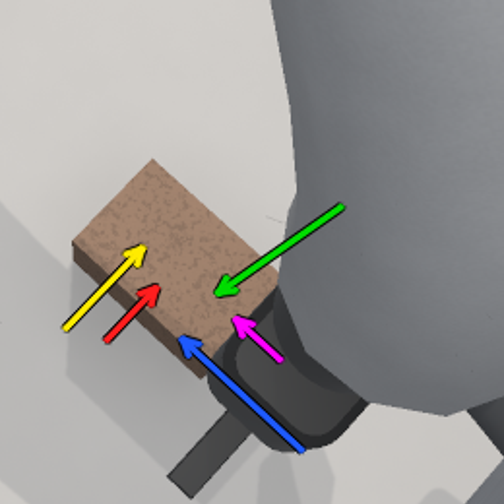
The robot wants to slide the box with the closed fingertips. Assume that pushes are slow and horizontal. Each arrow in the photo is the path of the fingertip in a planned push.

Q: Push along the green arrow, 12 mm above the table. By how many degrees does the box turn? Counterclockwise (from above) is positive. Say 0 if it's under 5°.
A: -25
